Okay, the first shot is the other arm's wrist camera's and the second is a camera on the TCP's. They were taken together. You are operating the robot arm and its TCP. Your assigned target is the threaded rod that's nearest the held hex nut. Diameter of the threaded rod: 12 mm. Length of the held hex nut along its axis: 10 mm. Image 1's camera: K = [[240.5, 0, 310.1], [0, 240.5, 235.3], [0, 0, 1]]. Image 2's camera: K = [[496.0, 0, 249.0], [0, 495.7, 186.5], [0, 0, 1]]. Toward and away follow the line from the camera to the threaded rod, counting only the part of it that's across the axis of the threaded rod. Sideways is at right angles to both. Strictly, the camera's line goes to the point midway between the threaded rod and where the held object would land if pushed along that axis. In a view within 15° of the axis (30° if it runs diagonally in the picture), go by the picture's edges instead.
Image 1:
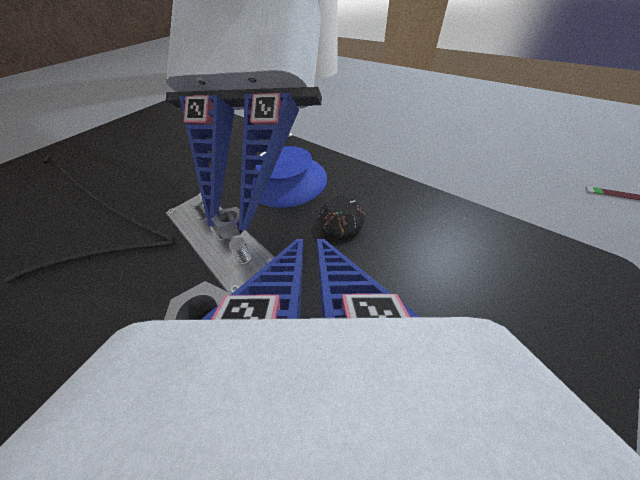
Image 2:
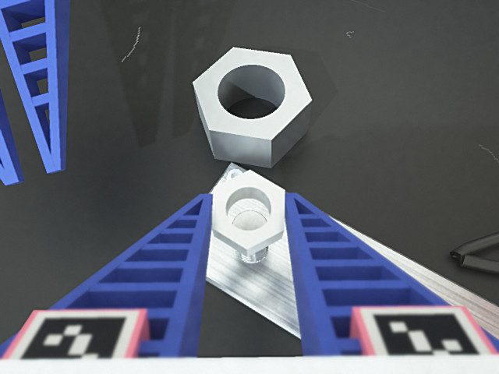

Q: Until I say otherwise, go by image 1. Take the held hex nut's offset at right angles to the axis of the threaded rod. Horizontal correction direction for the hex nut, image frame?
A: left
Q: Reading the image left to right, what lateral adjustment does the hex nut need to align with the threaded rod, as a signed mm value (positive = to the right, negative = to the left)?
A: -2 mm
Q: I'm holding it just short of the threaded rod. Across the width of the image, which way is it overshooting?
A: To the right.
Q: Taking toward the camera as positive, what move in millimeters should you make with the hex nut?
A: 2 mm
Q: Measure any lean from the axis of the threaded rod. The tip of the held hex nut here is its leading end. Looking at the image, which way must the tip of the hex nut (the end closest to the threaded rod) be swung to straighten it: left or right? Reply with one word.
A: right
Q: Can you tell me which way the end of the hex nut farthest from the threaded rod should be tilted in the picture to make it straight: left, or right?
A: Left
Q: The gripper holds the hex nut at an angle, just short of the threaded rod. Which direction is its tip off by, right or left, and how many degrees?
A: Left, 4 degrees
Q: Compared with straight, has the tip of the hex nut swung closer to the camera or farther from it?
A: closer
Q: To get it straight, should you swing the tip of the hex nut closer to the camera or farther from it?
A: farther
